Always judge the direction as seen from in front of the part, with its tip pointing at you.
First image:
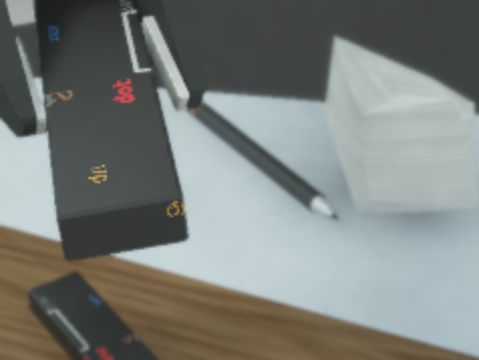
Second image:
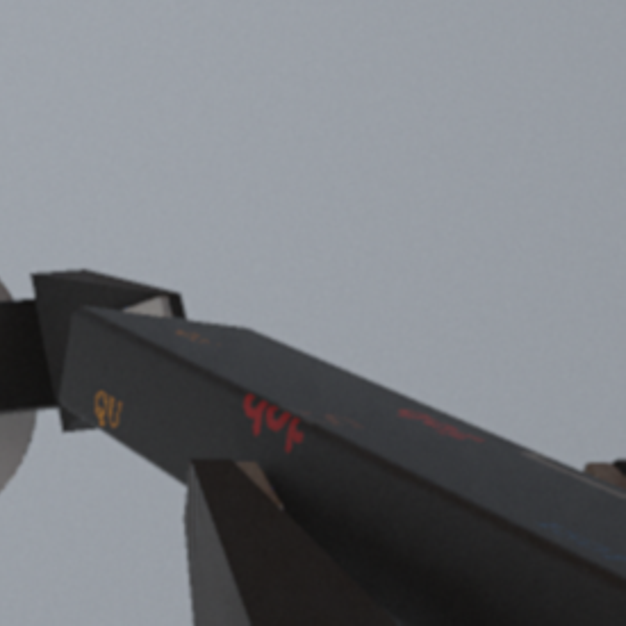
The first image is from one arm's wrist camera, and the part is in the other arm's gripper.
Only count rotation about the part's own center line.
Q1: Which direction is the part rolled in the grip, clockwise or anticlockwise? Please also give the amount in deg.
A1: Anticlockwise, 10.0°
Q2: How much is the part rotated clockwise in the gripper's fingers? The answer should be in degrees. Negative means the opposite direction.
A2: -10.0
